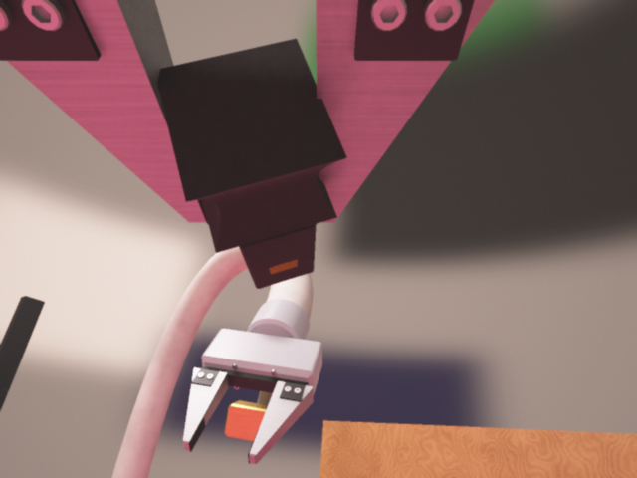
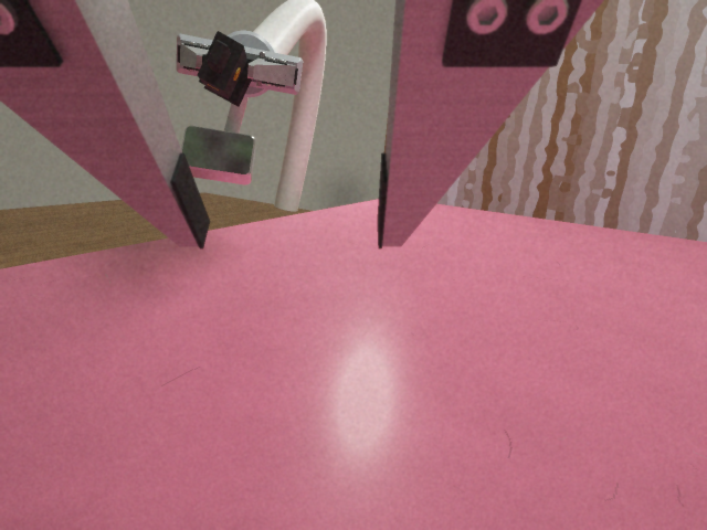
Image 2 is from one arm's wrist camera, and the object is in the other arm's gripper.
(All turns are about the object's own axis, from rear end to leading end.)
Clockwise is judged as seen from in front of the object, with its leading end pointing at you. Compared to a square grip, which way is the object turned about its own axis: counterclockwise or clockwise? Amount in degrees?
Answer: clockwise, 19°

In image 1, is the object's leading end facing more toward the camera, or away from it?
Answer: away

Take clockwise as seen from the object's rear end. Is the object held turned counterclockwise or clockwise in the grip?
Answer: counterclockwise
